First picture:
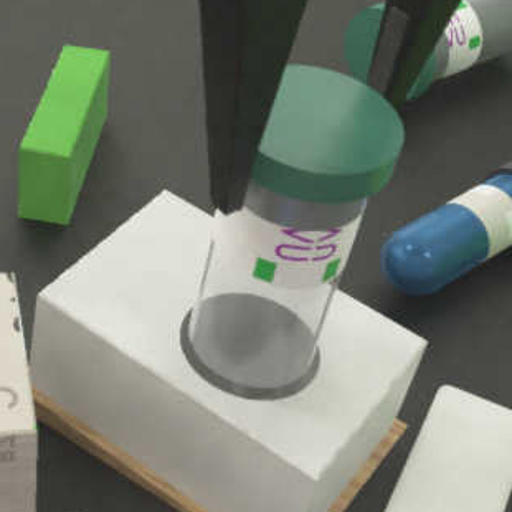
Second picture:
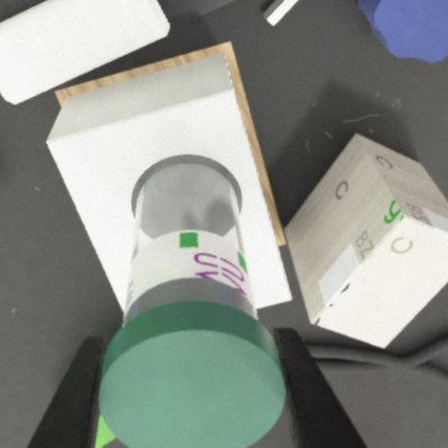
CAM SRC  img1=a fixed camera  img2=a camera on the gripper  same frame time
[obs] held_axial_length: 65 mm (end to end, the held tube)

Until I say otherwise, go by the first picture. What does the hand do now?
It's lined up and straight, so slide it straight in.
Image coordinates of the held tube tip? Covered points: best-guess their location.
(250, 341)
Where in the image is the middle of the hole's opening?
(249, 344)
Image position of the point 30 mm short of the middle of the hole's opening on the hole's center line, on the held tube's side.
(276, 250)
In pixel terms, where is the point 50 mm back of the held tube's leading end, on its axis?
(298, 174)
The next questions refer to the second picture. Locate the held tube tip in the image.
(187, 205)
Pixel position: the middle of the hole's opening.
(187, 203)
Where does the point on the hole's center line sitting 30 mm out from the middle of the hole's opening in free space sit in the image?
(189, 271)
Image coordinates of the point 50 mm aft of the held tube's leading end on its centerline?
(190, 338)
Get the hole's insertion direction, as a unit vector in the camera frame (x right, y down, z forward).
[-0.05, -0.42, 0.91]
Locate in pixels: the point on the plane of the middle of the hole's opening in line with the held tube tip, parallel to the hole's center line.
(187, 203)
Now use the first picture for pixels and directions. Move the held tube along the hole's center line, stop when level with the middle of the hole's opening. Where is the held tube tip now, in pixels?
(249, 344)
